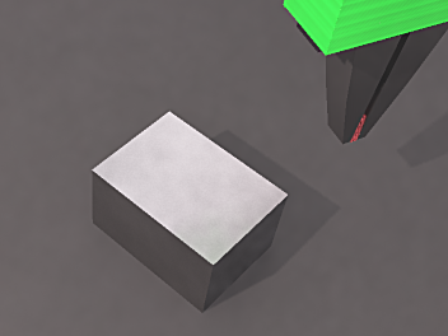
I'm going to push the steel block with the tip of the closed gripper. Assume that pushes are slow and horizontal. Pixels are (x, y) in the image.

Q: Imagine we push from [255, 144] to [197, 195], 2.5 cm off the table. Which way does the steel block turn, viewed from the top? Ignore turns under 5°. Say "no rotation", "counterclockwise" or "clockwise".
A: no rotation
